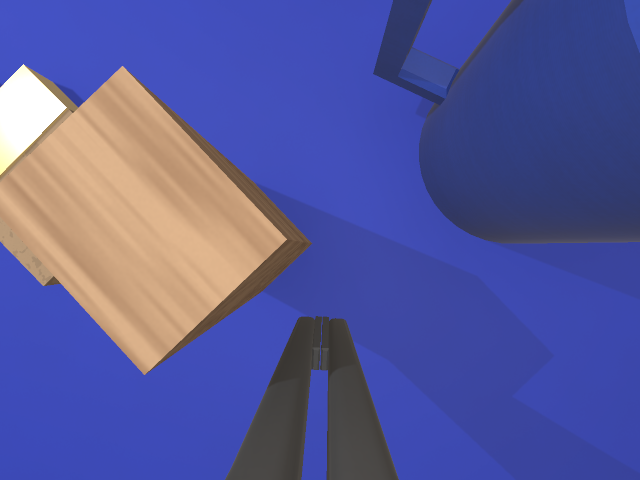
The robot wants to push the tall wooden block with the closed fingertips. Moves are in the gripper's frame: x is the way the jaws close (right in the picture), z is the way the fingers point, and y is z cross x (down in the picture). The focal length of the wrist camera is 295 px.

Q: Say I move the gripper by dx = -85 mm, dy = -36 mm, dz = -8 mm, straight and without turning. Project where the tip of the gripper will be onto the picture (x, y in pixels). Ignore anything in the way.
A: [36, 209]

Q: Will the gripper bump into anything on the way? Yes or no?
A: Yes
